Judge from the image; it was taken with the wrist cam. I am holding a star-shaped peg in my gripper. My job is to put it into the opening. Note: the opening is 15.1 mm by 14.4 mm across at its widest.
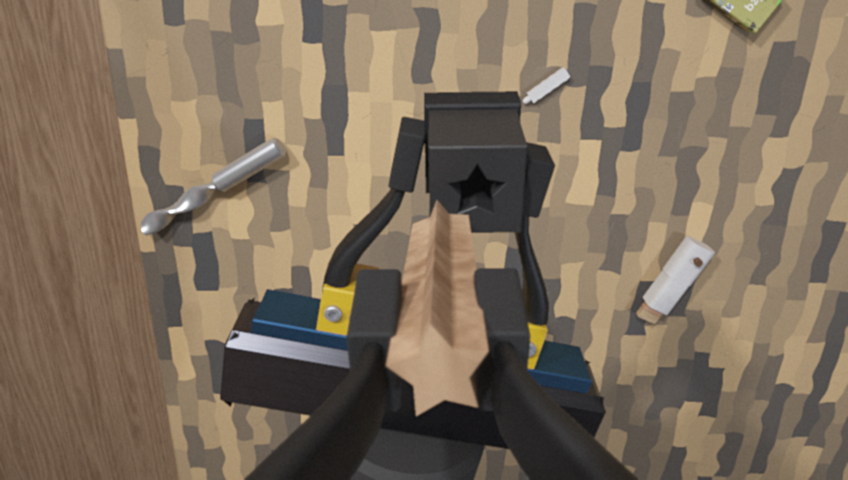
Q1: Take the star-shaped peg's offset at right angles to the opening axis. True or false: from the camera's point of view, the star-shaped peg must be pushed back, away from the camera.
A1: False
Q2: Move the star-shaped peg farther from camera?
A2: No
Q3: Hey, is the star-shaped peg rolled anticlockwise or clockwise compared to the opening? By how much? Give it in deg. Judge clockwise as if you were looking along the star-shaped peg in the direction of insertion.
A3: 9.3° anticlockwise
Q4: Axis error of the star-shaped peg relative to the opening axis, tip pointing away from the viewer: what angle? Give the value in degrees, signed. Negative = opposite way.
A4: 15.9
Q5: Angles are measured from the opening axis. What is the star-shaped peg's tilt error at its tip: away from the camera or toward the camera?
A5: The tip is off by 15.9° away from the camera.
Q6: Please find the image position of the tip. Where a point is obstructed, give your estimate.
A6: [441, 228]
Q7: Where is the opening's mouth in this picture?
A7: [476, 191]
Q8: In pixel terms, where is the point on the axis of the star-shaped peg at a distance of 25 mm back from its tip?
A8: [441, 258]
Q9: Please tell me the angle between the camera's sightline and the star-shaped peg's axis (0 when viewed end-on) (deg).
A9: 15.3
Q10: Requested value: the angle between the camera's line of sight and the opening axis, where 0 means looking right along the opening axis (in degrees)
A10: 28.1
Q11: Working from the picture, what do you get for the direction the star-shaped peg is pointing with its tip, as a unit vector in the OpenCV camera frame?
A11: [0.03, -0.28, 0.96]
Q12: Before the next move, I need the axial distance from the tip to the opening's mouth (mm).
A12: 10.1
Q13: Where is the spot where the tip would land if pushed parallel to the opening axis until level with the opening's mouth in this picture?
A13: [441, 208]
